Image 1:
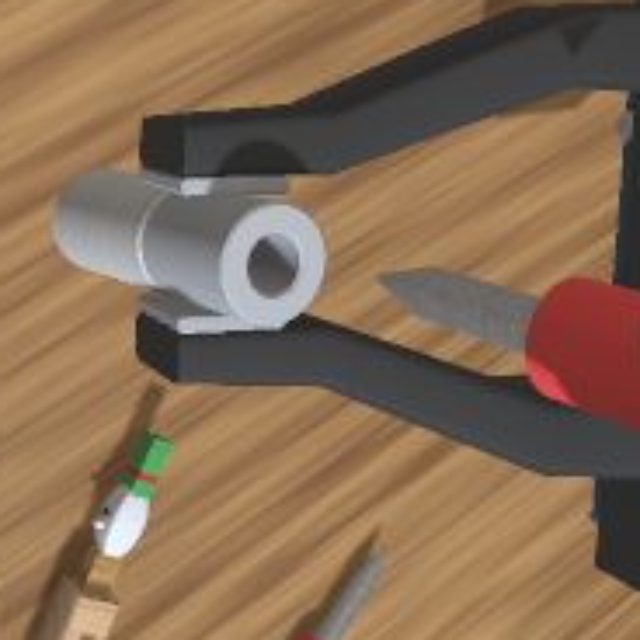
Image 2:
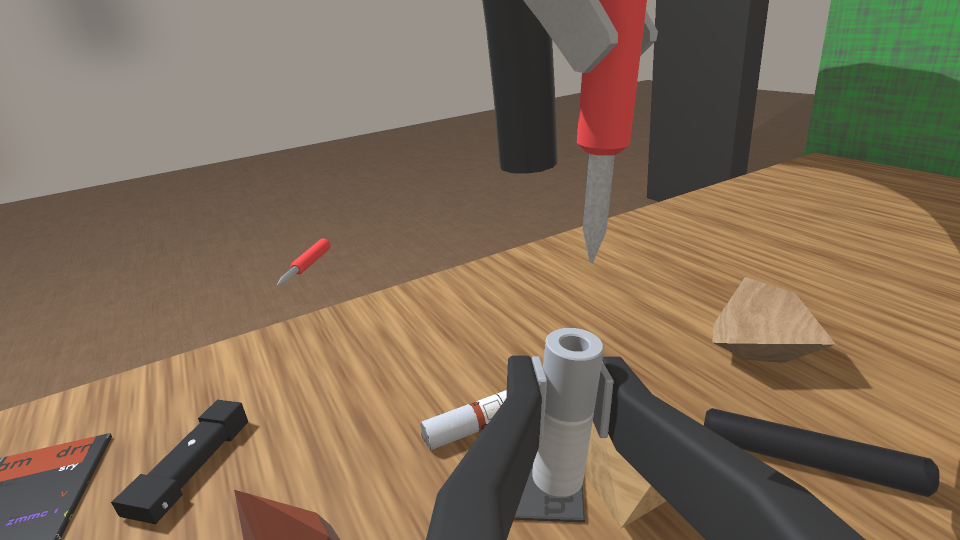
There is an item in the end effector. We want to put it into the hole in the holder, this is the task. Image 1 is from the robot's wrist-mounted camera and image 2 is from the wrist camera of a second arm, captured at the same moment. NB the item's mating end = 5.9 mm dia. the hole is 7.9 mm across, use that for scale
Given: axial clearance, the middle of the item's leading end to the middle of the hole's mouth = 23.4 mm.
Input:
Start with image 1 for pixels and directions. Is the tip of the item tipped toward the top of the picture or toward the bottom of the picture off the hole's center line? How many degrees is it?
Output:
1.8° up
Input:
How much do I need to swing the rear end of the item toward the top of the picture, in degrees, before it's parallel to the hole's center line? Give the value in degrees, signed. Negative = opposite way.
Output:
1.8
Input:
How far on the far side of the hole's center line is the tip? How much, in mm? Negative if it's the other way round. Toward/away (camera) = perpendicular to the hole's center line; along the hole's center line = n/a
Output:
-2.2
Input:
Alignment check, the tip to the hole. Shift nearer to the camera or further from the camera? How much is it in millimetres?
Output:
2.2 mm further
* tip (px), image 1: (379, 277)
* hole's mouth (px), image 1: (275, 264)
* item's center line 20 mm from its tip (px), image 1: (498, 314)
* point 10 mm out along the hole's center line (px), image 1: (321, 276)
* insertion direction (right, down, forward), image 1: [-0.65, -0.25, 0.72]
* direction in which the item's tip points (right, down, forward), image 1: [-0.64, -0.28, 0.72]
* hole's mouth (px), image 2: (574, 342)
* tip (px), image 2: (591, 262)
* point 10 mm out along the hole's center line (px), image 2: (578, 310)
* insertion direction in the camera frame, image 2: [-0.03, 0.90, 0.44]
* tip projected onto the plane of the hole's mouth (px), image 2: (581, 339)
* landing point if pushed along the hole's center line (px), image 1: (265, 248)
